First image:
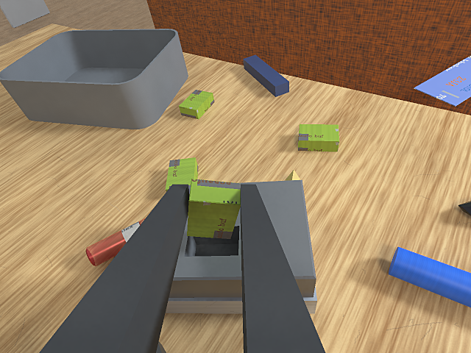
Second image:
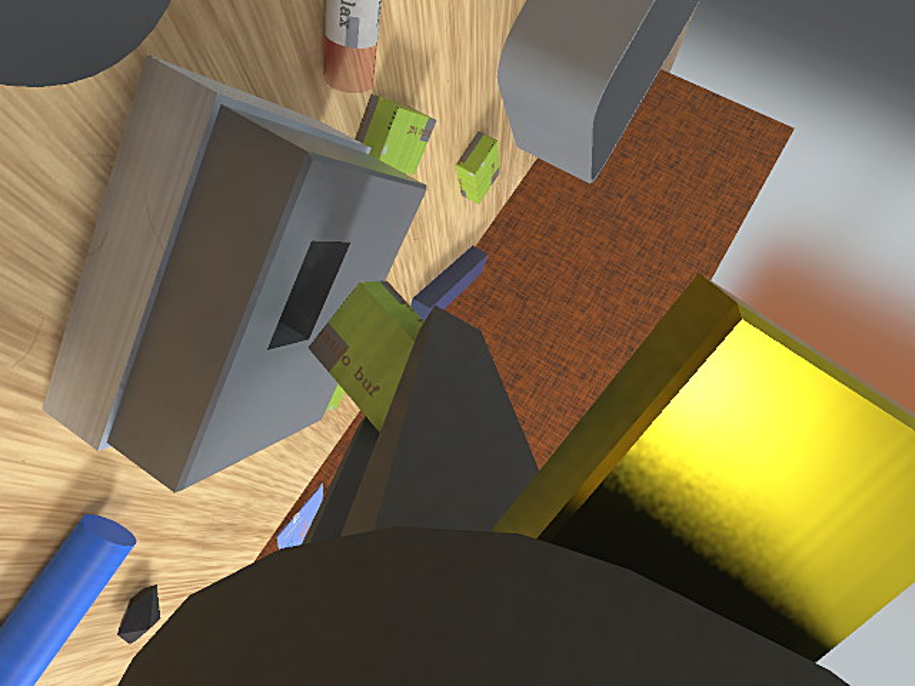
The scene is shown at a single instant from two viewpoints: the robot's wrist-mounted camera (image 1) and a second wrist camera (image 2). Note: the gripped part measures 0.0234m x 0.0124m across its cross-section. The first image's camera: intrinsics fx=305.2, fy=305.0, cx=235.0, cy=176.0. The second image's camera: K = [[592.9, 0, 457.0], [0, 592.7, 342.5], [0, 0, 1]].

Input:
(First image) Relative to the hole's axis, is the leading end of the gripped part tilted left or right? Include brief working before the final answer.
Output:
Leading end at (209, 227)
30 mm back along its center line: (214, 197)
If it were straight, that would be at (198, 192)
The difference has a component of 14.3 px right
At about 2.12 px/mm, that's 14.3 / 2.12 = 6.7 mm
Its tail end leans asin(6.7 / 30) = 13° that way, so its leading end points left
So: Left
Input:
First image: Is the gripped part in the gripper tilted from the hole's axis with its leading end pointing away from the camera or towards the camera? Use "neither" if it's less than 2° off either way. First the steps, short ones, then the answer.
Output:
Leading end at (209, 227)
30 mm back along its center line: (214, 197)
If it were straight, that would be at (198, 192)
The difference has a component of 8.1 px towards the camera
At about 1.58 px/mm, that's 8.1 / 1.58 = 5.1 mm
Its tail end leans asin(5.1 / 30) = 10° that way, so its leading end points away from the camera
So: Away
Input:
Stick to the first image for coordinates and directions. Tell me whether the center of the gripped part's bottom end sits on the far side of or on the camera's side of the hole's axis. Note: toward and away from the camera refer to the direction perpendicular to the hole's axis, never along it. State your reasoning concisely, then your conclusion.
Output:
The first image: leading end at (209, 227), hole at (212, 240)
The second image: leading end at (347, 313), hole at (310, 294)
Let g be the gap along the axis, d the offset away from the first image's camera, and s the offset to the right in the first image
s ≈ 0.6 mm
In the first image it looks 7.4 mm out along the axis: 0.55 g + 0.84 d = 7.4
In the second image it looks 10.2 mm out along the axis: 0.9 g + 0.33 d + 0.29 s = 10.2
Solving: g = 10.4 mm, d = 2.0 mm
So: Far side
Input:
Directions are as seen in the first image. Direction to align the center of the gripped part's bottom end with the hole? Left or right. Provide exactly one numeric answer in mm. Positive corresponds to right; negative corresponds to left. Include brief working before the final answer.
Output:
Leading end at (209, 227), hole at (212, 240)
Gap along the axis ≈ 10.5 mm
Pushed straight in, it lands at (212, 237)
Its miss has a component of 1.0 px right
Scale that way ≈ 1.77 px/mm
Offset = 1.0 / 1.77 = 0.6 mm
So: -0.6
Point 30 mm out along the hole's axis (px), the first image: (202, 209)
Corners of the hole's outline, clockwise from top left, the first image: (189, 227), (239, 225), (238, 255), (184, 256)
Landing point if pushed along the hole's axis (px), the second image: (314, 293)
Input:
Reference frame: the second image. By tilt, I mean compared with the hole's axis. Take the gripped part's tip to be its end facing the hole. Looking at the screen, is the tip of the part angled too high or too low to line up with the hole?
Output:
Too high
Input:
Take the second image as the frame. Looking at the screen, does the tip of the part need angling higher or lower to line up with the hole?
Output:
Lower
